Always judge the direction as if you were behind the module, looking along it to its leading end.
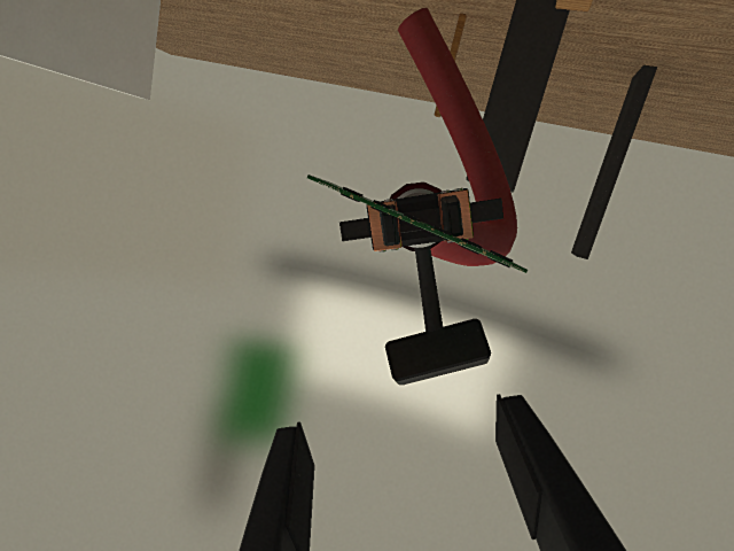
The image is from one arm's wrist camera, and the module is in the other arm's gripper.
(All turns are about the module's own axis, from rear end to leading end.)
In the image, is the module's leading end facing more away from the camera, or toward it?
toward
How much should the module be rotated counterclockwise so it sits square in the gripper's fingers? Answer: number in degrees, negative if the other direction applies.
-32
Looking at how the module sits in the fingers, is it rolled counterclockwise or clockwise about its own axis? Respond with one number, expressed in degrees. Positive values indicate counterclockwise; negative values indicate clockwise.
32
